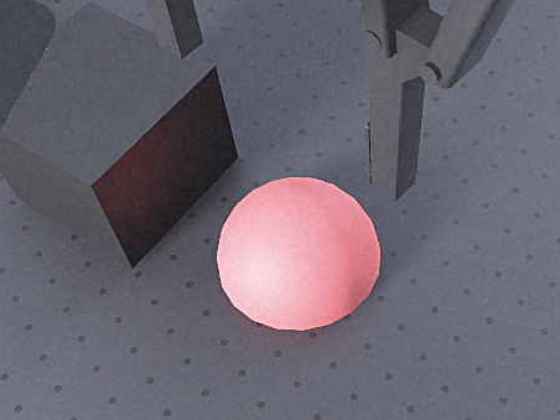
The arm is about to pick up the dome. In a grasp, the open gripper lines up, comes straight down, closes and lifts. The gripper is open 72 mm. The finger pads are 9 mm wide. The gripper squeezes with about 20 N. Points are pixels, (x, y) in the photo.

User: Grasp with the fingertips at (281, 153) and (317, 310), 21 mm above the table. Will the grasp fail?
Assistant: Yes
